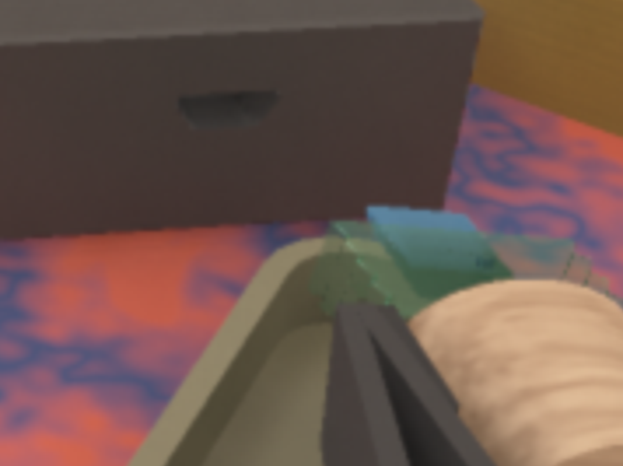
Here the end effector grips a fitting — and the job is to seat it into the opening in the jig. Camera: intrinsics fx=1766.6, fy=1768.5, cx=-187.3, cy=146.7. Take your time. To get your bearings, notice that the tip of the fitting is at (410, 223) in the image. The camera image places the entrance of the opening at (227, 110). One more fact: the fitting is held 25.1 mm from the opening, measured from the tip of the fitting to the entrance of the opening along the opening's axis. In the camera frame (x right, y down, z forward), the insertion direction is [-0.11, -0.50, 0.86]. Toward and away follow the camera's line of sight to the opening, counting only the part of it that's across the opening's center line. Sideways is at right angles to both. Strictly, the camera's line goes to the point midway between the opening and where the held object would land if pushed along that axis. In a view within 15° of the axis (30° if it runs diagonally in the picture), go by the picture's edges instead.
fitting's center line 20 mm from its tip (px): (511, 358)
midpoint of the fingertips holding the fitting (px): (535, 375)
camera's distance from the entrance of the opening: 18.5 cm
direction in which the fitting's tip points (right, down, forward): [-0.11, -0.50, 0.86]
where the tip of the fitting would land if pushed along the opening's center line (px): (311, 90)

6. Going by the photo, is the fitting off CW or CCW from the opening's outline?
It's off 9.3° CW.

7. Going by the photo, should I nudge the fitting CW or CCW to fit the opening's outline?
Nudge it 9.3° CCW.

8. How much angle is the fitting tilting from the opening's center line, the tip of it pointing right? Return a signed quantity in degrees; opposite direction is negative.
0.0
